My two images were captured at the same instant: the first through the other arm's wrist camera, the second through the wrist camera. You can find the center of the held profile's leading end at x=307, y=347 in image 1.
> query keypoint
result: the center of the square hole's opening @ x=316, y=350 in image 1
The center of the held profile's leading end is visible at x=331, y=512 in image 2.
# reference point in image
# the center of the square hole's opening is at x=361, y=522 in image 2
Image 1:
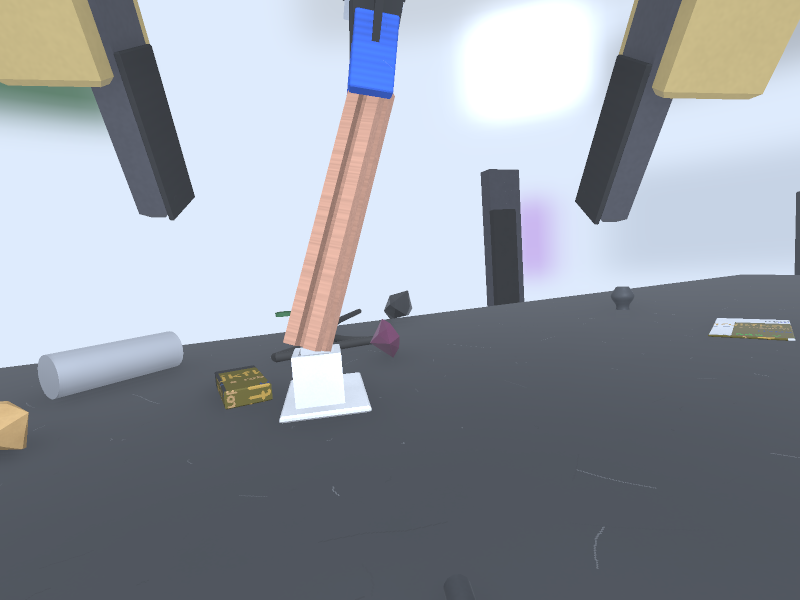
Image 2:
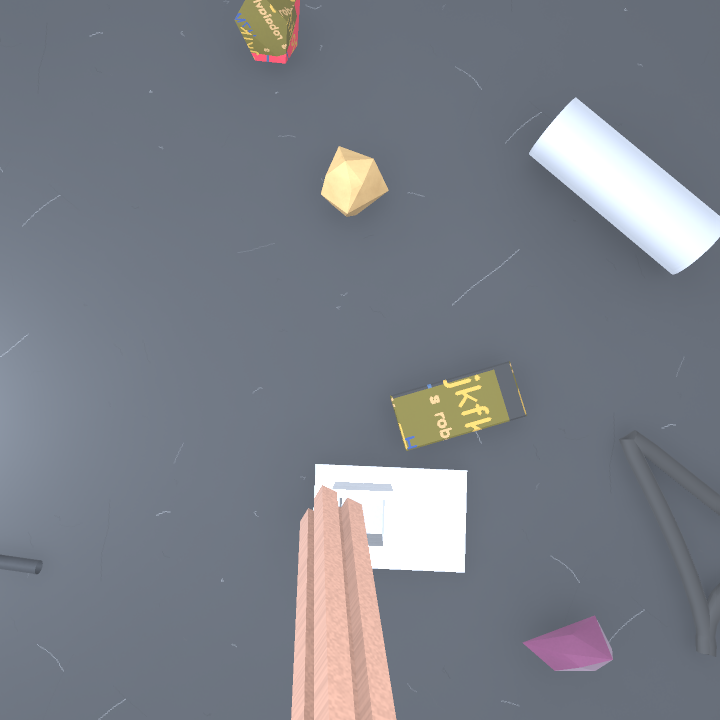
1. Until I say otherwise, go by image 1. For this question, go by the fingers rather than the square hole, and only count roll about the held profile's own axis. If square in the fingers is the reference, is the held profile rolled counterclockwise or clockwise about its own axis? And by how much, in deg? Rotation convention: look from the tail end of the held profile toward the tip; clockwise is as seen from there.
clockwise, 28 degrees
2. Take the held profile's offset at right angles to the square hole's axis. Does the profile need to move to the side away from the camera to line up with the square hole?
Yes
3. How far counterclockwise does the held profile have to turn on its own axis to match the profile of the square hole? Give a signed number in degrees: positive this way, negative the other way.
27
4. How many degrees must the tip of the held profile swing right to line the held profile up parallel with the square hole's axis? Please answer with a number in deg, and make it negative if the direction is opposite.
19
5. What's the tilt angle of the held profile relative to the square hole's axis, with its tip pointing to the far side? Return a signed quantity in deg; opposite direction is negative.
-5
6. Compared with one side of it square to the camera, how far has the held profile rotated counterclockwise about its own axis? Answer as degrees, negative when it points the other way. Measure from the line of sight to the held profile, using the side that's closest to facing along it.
-28
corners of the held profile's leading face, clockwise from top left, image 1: x=282, y=342, x=301, y=343, x=330, y=351, x=314, y=351
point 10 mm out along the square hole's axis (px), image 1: x=314, y=328
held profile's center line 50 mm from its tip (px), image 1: x=336, y=233
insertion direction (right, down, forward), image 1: [0.07, 0.99, 0.10]
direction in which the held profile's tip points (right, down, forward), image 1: [-0.23, 0.97, -0.06]
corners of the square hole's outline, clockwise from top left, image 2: x=339, y=498, x=384, y=500, x=383, y=546, x=337, y=544
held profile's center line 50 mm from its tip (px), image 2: x=336, y=611
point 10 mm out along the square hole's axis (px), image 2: x=361, y=527
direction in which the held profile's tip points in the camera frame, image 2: [-0.07, -0.24, 0.97]
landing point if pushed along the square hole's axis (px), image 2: x=331, y=511
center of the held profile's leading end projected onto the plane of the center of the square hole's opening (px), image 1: x=308, y=355
